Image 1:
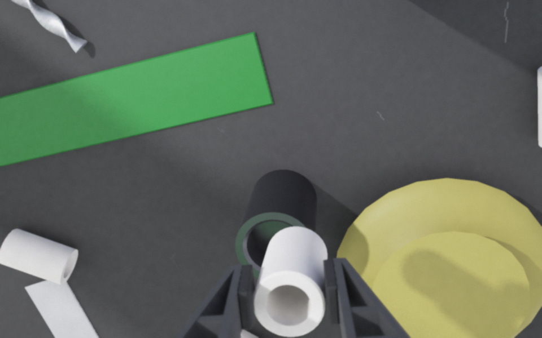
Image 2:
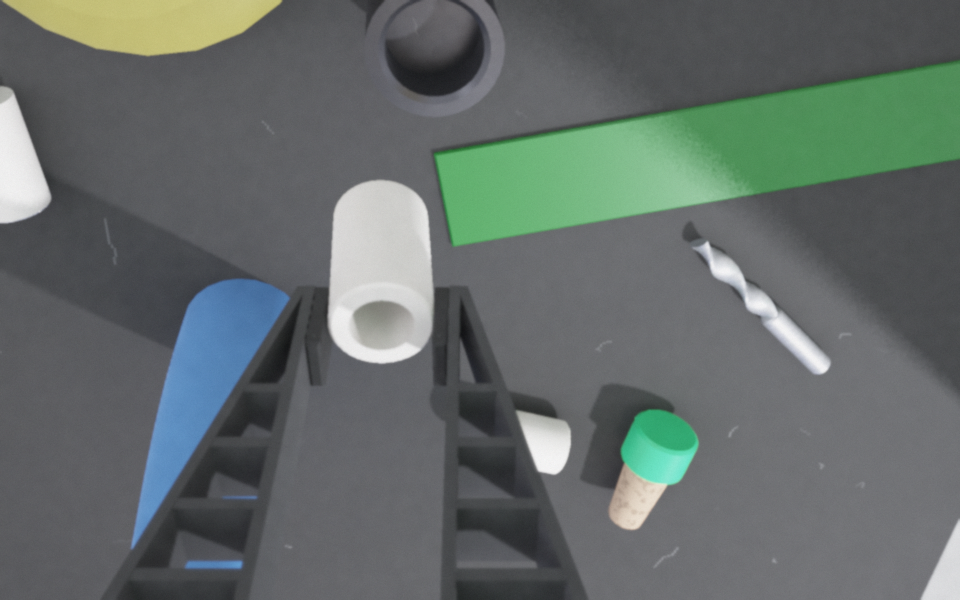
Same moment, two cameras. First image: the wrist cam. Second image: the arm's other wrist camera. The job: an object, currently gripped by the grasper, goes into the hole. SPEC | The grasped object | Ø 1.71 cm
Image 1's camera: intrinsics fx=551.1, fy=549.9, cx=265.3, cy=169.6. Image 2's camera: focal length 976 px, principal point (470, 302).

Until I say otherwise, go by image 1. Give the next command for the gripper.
Tilt the object's back end 5° further from the camera, pivoting on its tip. Move the object 7.4 mm to the left and 20.1 mm further from the camera. Then guide it straight in.
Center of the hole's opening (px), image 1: (274, 248)
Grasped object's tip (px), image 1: (297, 254)
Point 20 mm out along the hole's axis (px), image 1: (268, 277)
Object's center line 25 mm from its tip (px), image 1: (289, 296)
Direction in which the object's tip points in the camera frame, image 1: [0.12, -0.26, 0.96]
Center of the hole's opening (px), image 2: (434, 51)
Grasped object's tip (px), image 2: (380, 219)
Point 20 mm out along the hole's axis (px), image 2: (439, 89)
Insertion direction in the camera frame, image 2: [-0.07, -0.56, 0.82]
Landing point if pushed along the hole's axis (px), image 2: (381, 133)
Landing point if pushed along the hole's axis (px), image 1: (303, 201)
